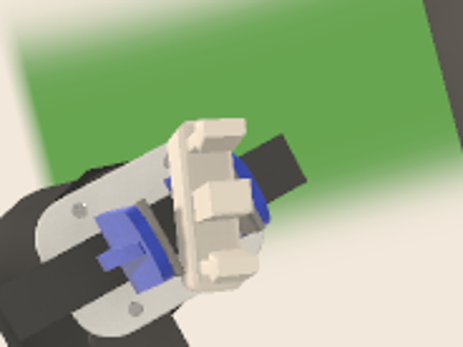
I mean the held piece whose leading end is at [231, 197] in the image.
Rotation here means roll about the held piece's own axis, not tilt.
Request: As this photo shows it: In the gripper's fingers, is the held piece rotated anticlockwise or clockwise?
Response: Clockwise

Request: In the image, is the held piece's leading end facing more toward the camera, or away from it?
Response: Toward

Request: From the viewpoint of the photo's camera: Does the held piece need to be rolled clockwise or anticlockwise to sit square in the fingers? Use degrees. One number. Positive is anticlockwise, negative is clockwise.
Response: 23

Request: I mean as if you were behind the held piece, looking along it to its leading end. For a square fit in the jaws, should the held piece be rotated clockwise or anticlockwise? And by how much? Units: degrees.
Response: Clockwise, 23 degrees

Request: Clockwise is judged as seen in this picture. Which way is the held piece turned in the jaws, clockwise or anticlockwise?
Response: Clockwise
